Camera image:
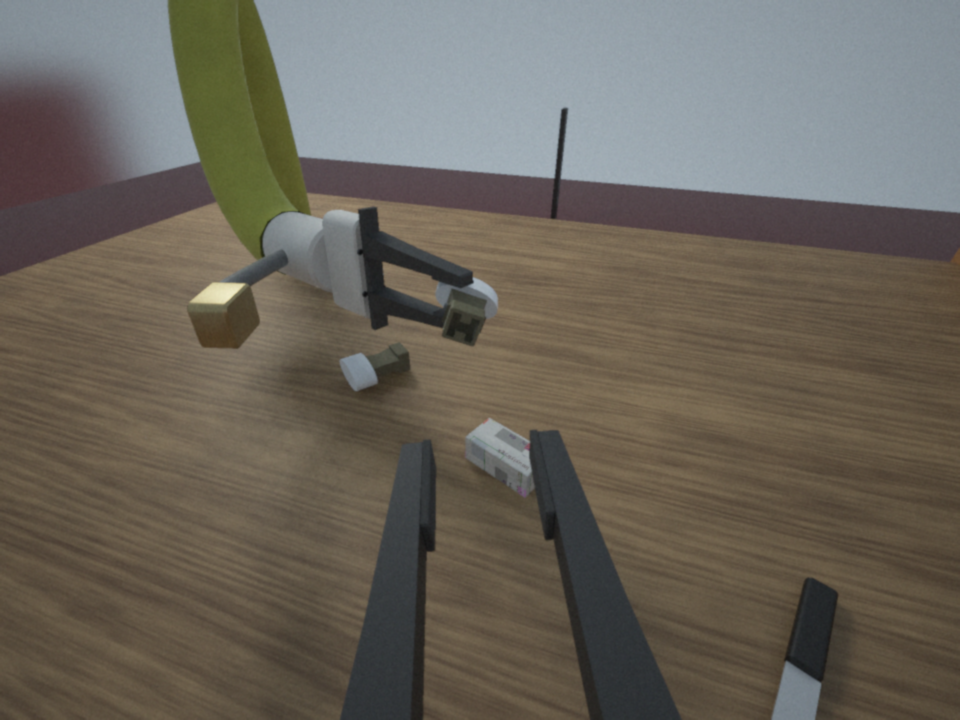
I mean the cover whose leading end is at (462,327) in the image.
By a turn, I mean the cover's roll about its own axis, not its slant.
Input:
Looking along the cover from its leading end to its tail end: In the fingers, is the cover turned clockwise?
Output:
yes
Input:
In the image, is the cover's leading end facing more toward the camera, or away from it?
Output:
toward
